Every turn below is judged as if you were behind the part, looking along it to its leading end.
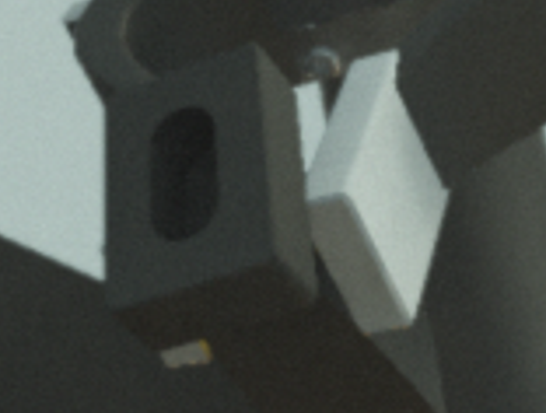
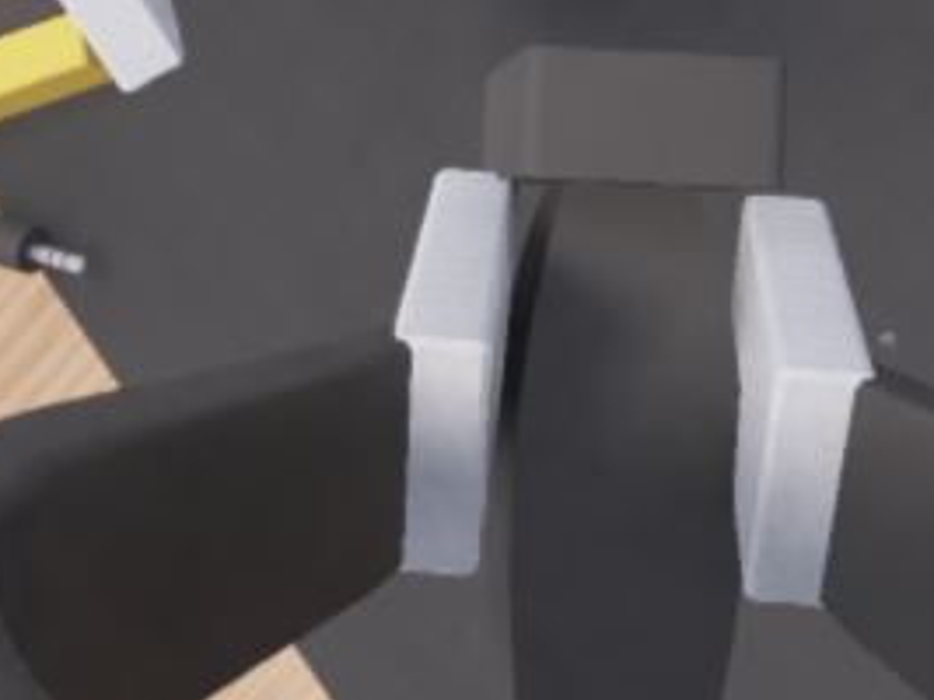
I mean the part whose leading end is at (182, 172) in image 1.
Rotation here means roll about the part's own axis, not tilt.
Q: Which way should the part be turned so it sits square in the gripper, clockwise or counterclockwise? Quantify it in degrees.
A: 8.5° counterclockwise
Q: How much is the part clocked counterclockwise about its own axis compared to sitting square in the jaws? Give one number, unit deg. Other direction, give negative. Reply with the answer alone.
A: -8.5
